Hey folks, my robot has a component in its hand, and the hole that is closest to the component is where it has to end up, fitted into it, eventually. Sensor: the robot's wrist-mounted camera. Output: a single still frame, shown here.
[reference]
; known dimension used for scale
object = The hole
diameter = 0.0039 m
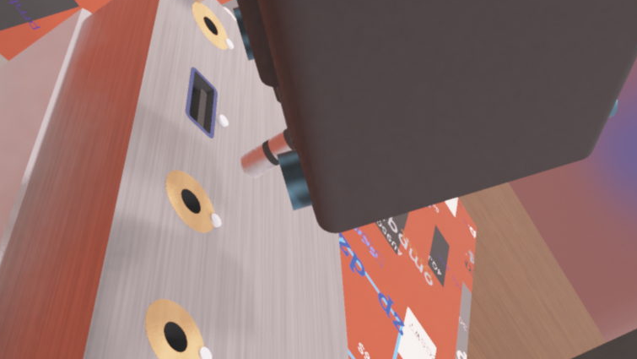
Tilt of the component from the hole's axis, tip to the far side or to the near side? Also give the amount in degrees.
far side, 2°
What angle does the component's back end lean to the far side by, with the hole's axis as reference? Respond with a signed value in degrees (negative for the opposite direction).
-2
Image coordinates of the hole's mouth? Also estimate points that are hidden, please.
[190, 201]
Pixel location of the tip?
[246, 168]
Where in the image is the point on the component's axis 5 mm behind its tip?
[275, 150]
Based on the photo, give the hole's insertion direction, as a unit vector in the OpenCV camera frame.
[-0.84, 0.46, 0.27]
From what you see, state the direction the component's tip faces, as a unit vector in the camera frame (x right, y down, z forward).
[-0.84, 0.45, 0.31]
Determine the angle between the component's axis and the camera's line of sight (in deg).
63°
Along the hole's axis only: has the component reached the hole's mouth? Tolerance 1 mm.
no
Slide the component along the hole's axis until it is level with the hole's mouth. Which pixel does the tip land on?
[191, 201]
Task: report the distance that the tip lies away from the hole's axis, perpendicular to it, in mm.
0.1 mm
